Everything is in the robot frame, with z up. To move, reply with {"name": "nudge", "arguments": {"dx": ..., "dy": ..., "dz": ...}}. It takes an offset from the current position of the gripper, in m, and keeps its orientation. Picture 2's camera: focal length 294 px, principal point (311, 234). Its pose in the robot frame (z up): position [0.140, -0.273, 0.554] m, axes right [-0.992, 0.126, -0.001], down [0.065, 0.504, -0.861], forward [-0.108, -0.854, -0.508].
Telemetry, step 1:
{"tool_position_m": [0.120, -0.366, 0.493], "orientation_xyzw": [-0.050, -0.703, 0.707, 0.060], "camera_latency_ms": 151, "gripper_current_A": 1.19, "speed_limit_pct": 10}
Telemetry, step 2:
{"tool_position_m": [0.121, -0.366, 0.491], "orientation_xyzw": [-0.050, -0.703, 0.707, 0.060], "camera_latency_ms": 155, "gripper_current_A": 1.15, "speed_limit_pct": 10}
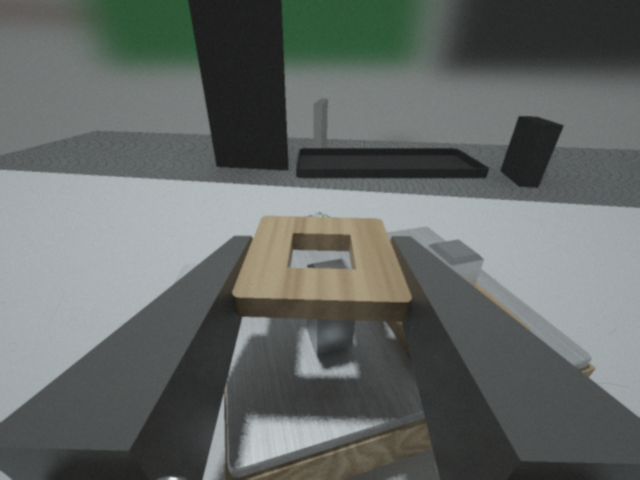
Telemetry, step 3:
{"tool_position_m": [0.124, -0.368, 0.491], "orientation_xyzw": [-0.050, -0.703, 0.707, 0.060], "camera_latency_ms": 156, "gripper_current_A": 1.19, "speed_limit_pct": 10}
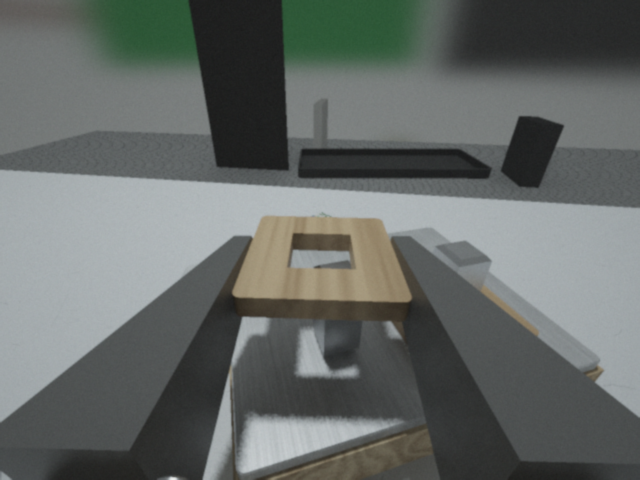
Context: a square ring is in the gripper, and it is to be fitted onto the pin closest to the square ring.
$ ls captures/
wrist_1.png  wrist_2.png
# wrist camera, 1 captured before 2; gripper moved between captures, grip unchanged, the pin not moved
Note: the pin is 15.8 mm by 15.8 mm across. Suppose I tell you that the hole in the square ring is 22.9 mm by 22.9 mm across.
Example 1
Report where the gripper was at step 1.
[0.120, -0.366, 0.493]
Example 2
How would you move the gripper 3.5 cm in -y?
{"name": "nudge", "arguments": {"dx": 0.000, "dy": -0.035, "dz": 0.000}}
